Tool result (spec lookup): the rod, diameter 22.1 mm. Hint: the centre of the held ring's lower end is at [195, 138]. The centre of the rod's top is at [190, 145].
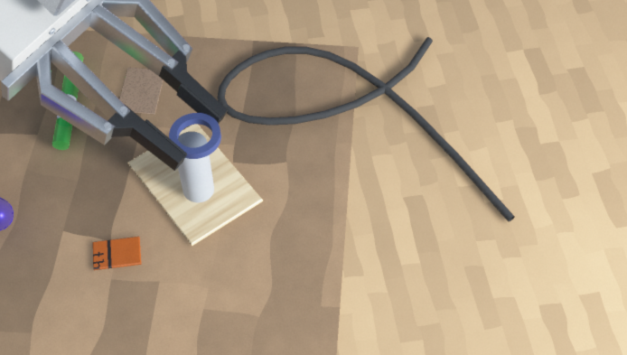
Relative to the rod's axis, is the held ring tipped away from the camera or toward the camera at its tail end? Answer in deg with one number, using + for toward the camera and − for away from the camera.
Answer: -1.2
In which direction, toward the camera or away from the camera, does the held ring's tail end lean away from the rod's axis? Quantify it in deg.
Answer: away, 1.2°
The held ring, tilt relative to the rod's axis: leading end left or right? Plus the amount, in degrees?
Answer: right, 1.2°
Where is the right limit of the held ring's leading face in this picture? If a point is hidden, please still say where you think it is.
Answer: [220, 133]
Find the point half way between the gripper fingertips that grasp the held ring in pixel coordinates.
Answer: [201, 140]
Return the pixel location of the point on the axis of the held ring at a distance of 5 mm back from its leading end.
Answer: [194, 133]
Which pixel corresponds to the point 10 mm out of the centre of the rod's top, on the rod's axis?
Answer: [188, 136]
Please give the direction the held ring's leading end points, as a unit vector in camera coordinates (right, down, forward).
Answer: [0.06, 0.52, 0.85]
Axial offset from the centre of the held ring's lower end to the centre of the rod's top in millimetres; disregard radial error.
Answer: 7 mm
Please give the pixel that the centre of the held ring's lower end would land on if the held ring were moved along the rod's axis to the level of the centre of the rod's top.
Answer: [196, 144]
